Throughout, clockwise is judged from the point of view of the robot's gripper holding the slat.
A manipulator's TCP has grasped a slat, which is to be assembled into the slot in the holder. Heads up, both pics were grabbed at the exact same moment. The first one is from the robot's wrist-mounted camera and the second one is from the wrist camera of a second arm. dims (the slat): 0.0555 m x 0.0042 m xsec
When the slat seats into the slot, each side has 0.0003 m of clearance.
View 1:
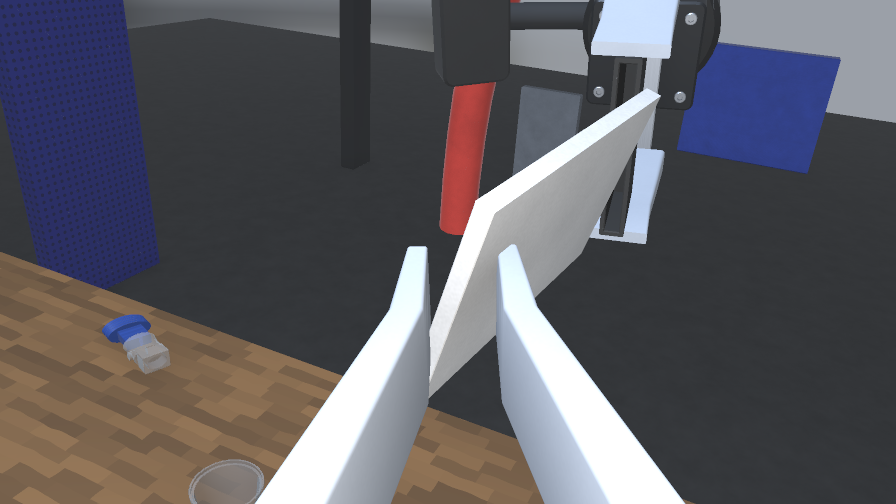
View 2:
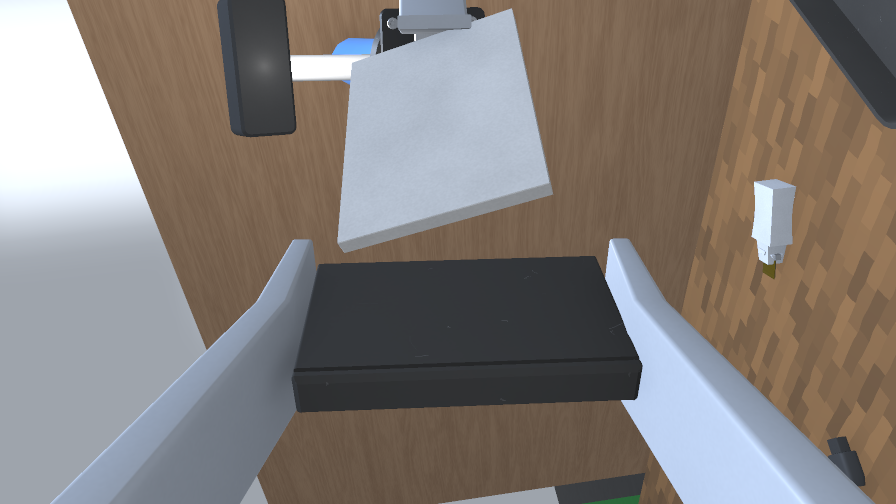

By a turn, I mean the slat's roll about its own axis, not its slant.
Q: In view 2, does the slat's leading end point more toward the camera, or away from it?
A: Toward
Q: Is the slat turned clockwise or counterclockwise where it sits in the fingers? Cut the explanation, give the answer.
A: Clockwise
